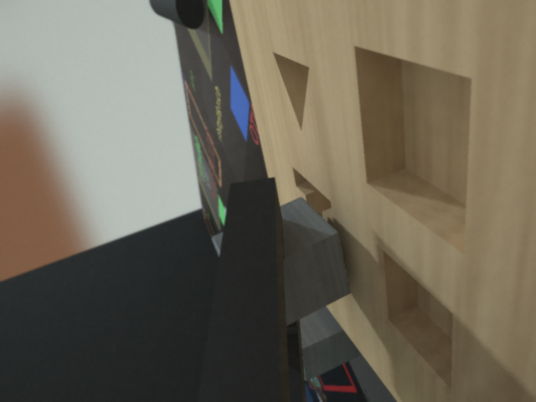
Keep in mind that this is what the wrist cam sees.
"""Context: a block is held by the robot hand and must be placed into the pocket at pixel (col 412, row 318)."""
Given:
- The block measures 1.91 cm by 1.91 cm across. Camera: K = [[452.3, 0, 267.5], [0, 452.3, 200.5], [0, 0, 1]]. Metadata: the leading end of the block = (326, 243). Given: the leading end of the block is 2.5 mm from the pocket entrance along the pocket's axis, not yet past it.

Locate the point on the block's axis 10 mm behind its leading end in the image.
(290, 260)
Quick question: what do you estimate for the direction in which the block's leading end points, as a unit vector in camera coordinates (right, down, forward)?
[0.90, -0.40, 0.19]
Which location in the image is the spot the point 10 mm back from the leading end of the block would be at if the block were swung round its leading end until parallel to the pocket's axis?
(290, 258)
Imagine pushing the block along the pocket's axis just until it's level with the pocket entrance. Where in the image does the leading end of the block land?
(335, 239)
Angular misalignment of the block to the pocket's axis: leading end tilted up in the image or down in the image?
up
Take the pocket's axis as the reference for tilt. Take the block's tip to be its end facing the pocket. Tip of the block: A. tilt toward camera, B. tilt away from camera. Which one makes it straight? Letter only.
B
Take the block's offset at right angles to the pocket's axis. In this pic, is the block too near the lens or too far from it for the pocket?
Too far
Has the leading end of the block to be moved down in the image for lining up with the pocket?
yes
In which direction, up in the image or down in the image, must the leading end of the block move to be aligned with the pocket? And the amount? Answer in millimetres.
down, 21.9 mm
